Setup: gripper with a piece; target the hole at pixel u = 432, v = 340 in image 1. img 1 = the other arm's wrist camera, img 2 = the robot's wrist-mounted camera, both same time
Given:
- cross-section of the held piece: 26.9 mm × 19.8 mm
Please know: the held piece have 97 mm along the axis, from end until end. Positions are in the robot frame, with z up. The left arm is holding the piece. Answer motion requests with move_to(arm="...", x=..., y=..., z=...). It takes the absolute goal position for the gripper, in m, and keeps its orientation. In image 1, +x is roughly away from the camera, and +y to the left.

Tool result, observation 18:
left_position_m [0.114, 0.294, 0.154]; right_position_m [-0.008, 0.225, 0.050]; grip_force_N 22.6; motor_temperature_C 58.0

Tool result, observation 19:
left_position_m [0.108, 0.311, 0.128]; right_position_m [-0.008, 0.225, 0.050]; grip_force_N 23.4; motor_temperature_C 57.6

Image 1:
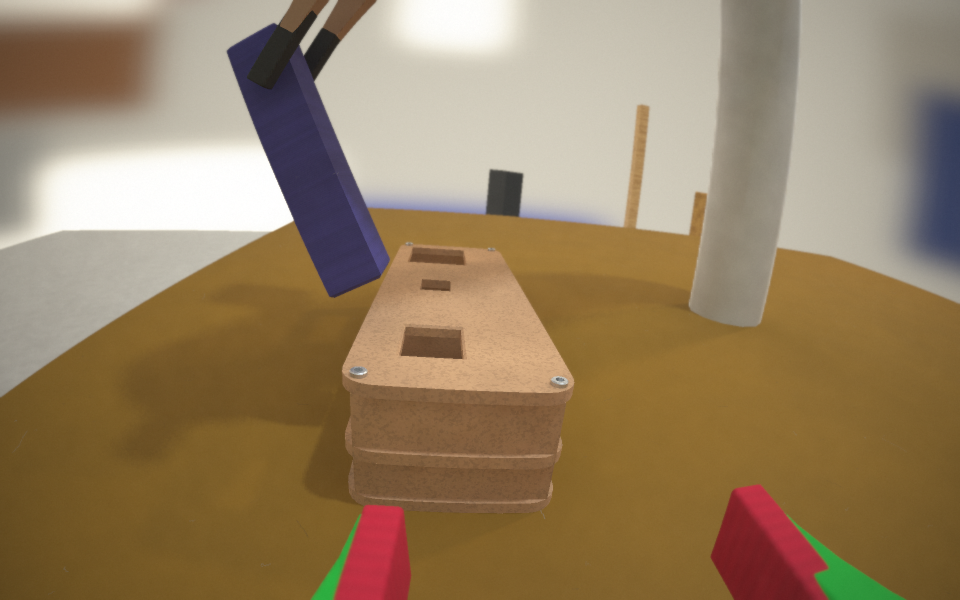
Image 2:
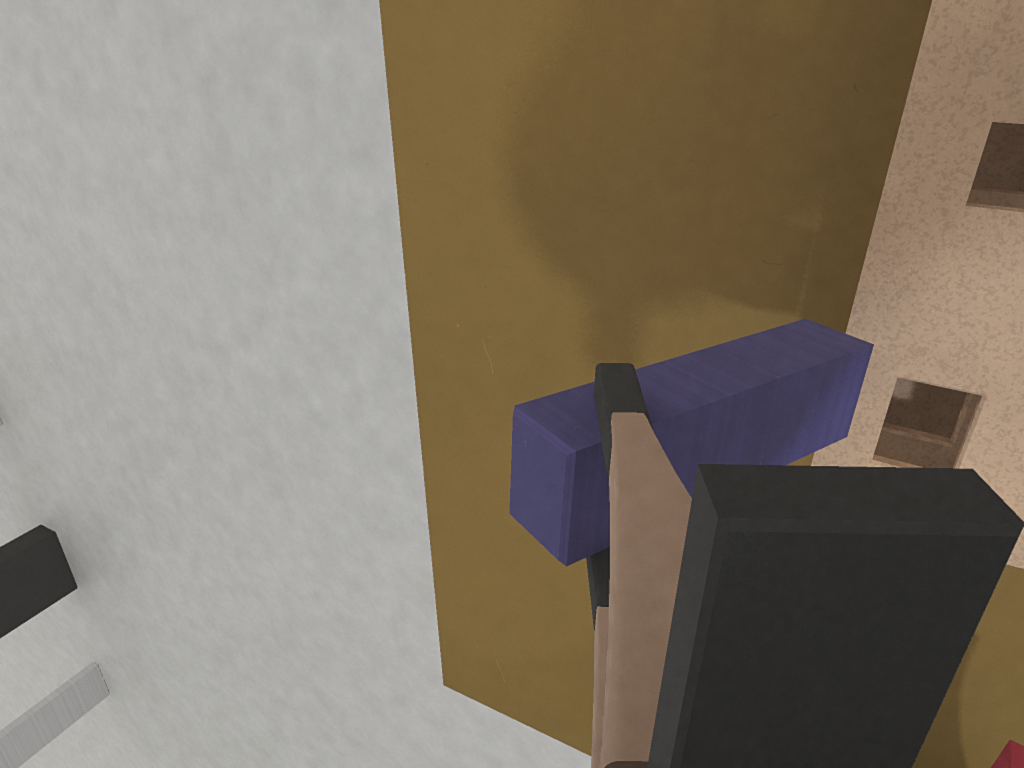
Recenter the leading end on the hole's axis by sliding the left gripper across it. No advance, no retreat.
move_to(arm="left", x=0.091, y=0.284, z=0.128)
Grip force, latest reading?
23.4 N
